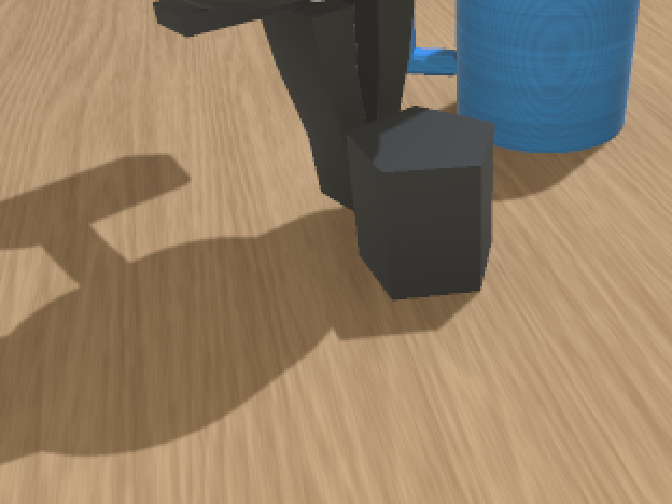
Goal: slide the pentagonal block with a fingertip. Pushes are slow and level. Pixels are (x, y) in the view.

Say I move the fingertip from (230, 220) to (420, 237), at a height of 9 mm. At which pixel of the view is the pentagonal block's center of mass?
(426, 203)

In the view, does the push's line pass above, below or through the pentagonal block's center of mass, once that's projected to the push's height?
Through it

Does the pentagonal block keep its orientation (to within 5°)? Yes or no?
Yes
